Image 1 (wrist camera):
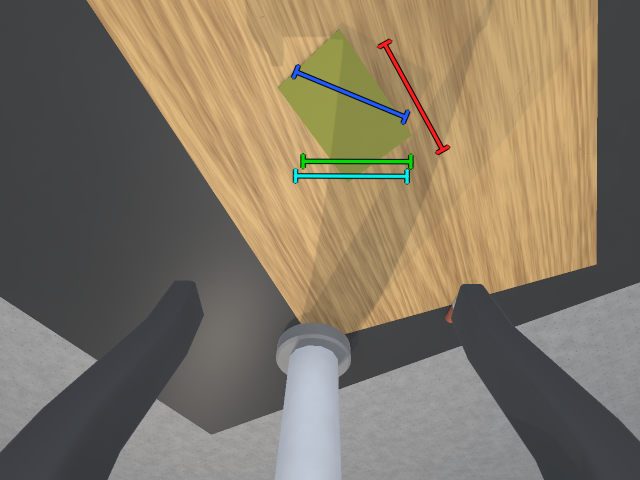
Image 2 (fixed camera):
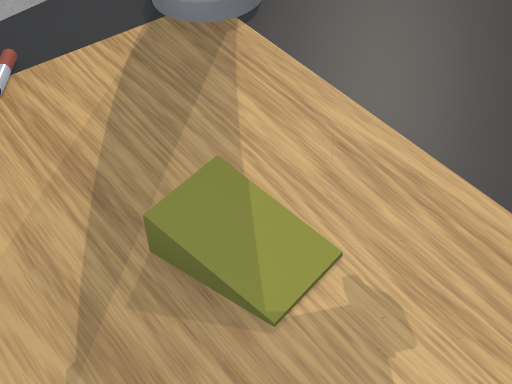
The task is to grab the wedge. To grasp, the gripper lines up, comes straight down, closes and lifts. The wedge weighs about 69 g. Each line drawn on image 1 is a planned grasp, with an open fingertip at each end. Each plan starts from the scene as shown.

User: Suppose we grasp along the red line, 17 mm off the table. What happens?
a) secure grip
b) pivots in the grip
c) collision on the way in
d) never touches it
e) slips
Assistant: d

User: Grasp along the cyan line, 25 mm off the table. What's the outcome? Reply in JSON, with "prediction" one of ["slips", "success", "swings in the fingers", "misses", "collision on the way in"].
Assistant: {"prediction": "slips"}
